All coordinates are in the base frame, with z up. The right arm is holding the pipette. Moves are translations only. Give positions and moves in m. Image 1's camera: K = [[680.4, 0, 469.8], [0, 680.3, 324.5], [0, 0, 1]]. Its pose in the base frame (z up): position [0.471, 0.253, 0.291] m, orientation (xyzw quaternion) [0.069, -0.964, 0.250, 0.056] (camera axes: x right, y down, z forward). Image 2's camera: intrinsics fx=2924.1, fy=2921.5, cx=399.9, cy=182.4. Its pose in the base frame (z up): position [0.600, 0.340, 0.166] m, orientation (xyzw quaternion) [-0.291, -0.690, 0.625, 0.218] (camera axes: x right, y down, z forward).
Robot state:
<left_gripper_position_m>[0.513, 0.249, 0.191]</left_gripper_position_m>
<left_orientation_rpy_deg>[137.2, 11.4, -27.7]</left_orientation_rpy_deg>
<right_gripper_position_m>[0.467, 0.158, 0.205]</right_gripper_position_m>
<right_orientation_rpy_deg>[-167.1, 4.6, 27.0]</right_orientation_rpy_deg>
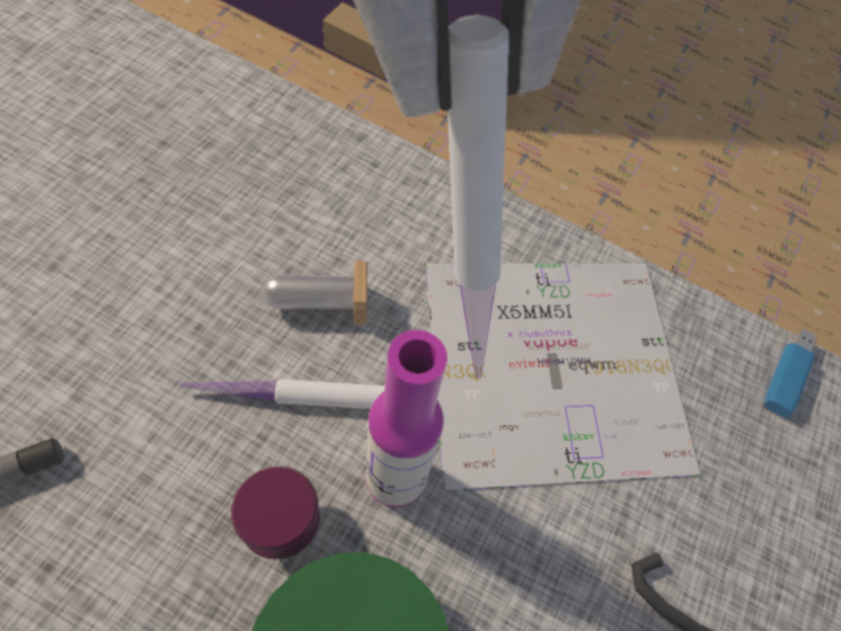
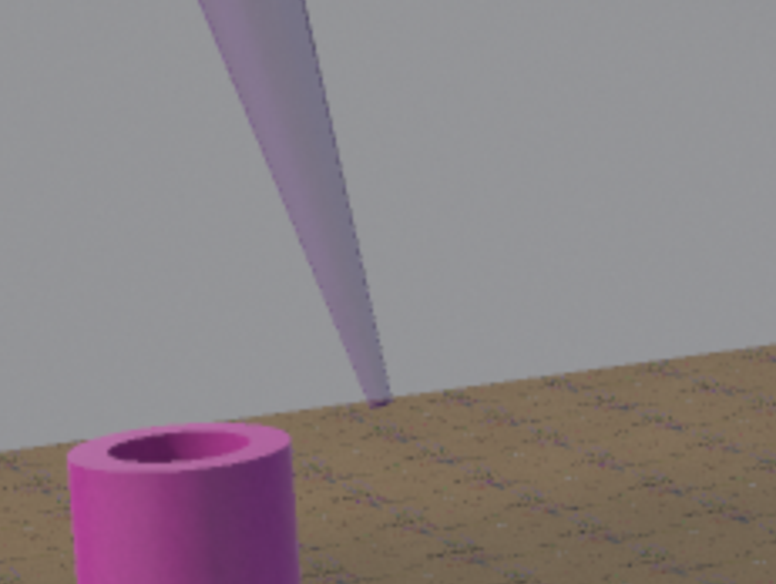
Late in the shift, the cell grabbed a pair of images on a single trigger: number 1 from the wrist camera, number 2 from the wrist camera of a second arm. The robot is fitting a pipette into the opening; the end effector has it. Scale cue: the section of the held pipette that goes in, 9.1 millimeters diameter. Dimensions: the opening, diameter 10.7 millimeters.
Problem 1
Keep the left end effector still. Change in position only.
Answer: [0.000, 0.000, 0.000]
